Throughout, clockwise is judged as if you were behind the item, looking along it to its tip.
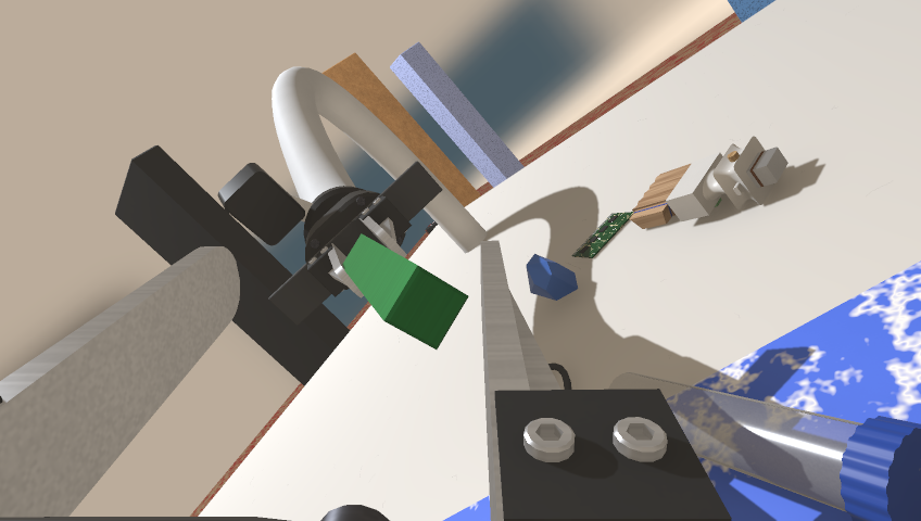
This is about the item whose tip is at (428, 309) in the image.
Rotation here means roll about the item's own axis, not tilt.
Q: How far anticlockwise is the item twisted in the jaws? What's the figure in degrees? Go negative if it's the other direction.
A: -15.0
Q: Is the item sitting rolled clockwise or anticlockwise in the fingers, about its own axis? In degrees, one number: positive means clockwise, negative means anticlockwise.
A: 15.0
